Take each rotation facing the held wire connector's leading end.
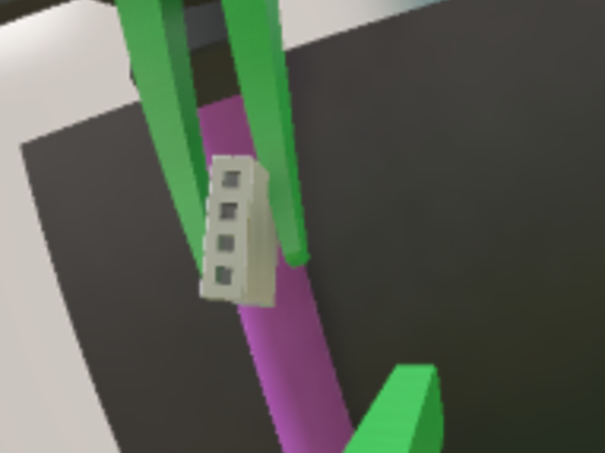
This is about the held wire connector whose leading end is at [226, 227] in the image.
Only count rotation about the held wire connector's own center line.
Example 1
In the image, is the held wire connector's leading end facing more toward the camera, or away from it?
Toward

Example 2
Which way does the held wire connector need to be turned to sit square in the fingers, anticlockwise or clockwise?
Anticlockwise

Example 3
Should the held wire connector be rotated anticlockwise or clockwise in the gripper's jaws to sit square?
Anticlockwise
